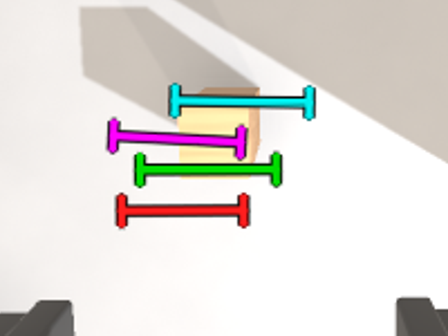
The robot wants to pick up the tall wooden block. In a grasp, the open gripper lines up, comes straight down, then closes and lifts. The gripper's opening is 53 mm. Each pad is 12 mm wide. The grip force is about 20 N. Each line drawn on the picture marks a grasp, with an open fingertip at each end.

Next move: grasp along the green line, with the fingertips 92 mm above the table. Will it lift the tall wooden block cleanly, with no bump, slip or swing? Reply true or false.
true
